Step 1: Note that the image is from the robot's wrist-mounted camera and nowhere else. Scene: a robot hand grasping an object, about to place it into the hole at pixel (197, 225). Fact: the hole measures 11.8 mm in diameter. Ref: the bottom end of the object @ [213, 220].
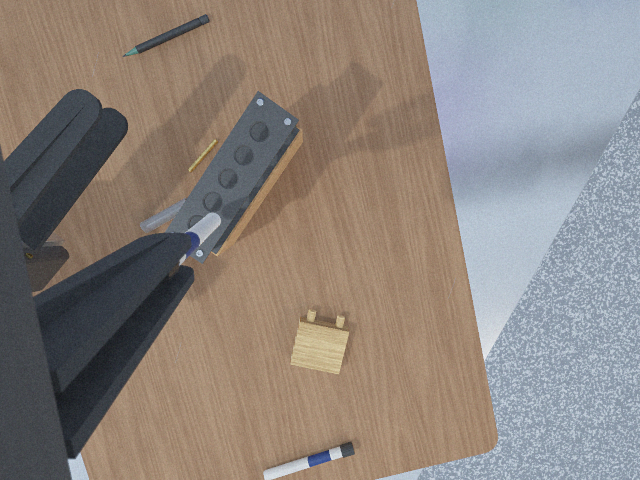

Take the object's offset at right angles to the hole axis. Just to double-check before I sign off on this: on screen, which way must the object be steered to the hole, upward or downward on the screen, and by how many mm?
Downward, 4.2 mm

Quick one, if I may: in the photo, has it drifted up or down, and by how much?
Up, 4.2 mm

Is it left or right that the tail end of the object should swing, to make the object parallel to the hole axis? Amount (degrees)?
2° right

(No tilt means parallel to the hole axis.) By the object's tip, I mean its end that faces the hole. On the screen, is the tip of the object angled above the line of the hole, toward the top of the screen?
Yes

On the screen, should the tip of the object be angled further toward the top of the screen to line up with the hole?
No
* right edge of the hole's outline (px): [206, 224]
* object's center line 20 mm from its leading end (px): [205, 227]
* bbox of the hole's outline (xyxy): [188, 216, 206, 233]
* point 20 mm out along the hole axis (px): [189, 227]
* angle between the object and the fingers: 0°
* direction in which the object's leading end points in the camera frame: [0.00, -0.28, 0.96]
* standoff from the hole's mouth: 12.7 mm
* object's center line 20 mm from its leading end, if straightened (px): [206, 222]
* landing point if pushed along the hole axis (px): [217, 218]
